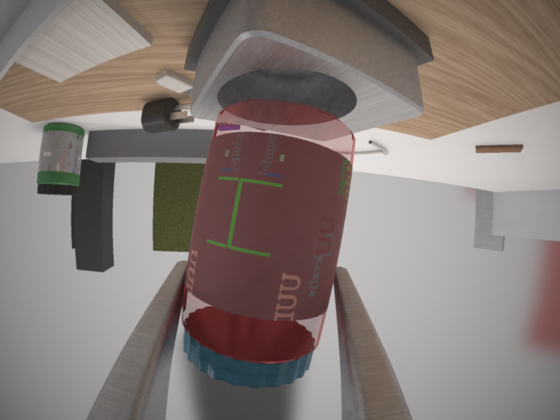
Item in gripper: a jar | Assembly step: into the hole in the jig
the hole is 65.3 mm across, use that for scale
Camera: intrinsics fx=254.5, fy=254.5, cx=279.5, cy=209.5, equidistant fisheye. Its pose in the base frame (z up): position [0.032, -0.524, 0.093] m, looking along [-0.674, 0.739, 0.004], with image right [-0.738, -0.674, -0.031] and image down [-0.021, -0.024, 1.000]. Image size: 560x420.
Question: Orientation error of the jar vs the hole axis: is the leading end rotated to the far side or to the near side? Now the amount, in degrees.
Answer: Far side, 3 degrees
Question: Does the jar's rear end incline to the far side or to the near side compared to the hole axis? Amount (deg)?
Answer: Near side, 3 degrees
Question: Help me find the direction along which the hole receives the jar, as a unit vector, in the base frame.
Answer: [0.00, 0.00, -1.00]
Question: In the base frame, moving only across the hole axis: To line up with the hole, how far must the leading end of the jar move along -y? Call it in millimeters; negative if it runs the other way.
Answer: 0
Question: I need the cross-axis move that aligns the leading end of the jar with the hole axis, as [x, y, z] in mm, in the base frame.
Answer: [0.5, -0.4, 0.0]
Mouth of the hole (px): [286, 103]
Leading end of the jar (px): [286, 130]
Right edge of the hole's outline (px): [354, 107]
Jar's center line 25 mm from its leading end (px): [276, 182]
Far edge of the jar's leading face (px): [285, 149]
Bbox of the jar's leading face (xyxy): [222, 99, 351, 151]
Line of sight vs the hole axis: 66 degrees
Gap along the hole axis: 14 mm
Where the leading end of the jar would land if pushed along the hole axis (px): [287, 104]
